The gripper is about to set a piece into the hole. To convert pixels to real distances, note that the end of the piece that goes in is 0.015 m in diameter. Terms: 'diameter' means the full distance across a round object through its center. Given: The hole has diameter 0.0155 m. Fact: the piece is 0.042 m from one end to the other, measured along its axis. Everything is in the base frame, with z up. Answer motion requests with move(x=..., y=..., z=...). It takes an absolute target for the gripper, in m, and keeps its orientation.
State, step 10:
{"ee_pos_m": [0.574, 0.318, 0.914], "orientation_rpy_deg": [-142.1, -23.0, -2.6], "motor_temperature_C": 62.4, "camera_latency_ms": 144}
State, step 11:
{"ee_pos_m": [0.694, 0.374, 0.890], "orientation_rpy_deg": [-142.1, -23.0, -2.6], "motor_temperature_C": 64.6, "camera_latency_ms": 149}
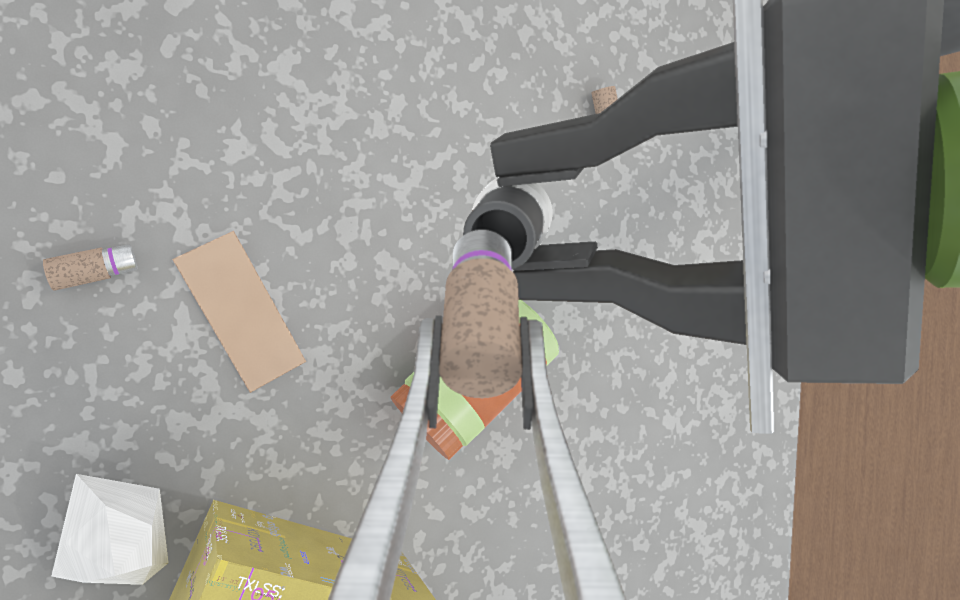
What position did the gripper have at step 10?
[0.574, 0.318, 0.914]

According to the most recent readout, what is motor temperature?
64.6 C
